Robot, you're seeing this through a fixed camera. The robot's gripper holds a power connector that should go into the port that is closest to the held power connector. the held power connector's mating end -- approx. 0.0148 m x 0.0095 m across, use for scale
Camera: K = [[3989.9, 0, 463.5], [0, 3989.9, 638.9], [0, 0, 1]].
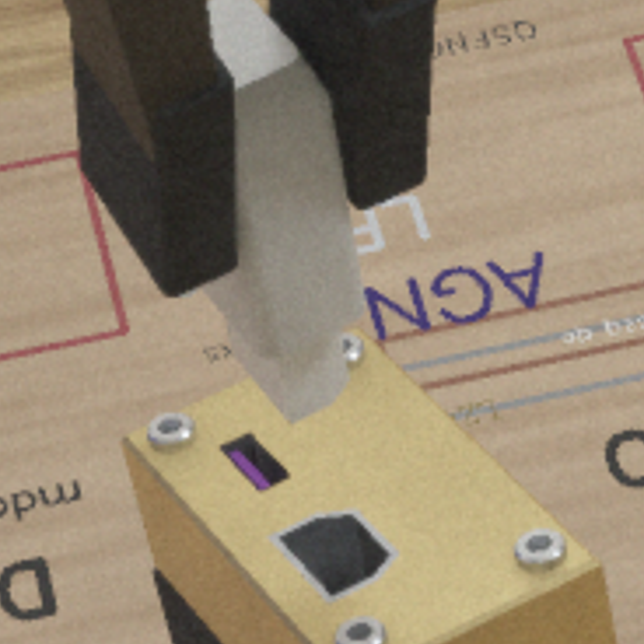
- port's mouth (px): (338, 550)
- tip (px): (295, 374)
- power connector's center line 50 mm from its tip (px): (232, 60)
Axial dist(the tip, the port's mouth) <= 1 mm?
no
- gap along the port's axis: 28.1 mm
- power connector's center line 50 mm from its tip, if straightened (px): (211, 24)
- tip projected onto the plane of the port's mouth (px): (337, 550)
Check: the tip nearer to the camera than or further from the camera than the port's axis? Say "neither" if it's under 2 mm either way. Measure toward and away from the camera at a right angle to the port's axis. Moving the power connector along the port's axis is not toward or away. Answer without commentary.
neither
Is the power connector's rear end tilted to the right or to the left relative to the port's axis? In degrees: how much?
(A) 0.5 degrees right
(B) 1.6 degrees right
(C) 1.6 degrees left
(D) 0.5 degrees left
B
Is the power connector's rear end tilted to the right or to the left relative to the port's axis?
right
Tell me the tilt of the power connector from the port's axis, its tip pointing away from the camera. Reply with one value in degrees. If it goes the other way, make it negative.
8.7
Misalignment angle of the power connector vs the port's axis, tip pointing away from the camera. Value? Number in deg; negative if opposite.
8.7
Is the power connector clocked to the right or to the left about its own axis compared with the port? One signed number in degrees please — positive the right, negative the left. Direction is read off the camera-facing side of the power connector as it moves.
0.0
